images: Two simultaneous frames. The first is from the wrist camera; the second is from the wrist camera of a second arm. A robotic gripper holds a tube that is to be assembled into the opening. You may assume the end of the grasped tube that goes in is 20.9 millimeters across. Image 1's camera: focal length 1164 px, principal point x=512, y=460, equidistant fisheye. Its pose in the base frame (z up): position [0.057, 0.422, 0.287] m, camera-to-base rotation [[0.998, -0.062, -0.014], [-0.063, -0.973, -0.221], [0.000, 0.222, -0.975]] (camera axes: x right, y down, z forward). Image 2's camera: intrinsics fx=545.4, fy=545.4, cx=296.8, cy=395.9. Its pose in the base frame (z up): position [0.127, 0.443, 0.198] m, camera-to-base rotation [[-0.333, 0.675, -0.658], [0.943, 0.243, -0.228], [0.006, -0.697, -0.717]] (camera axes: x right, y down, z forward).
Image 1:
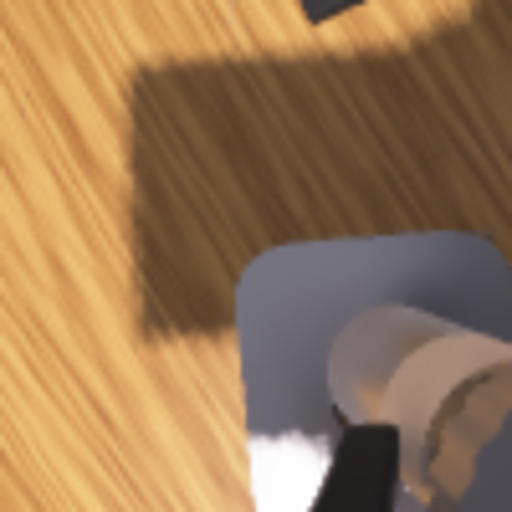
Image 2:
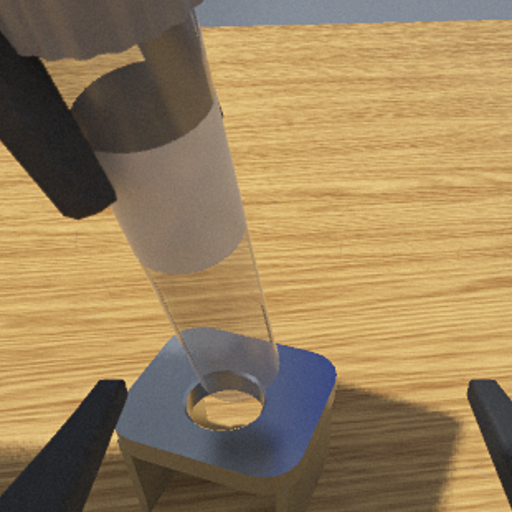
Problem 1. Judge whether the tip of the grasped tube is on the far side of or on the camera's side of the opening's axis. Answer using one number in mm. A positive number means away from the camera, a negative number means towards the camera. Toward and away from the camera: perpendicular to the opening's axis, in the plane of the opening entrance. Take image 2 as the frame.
-3.8
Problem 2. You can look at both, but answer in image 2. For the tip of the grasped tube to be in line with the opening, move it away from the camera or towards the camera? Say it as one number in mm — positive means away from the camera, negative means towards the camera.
3.8
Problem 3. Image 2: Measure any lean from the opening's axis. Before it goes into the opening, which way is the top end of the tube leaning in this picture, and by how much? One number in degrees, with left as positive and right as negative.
8°
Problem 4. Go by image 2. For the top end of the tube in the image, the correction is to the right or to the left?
right
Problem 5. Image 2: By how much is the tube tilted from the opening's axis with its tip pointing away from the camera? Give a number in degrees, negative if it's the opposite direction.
14
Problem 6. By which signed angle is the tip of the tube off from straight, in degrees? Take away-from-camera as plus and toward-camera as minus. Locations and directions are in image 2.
+14°
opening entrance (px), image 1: x=395, y=391
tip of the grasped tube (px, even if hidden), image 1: x=390, y=369
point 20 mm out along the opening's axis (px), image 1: x=383, y=412
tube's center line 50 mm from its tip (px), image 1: x=469, y=424
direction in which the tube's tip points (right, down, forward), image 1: [-0.29, -0.21, 0.94]
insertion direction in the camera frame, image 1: [0.00, -0.22, 0.98]
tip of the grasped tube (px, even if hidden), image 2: x=239, y=367
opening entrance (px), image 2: x=224, y=398
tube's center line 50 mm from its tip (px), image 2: x=183, y=217
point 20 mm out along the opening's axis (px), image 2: x=217, y=343
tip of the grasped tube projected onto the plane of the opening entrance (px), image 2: x=243, y=406
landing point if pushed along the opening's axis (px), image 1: x=399, y=357
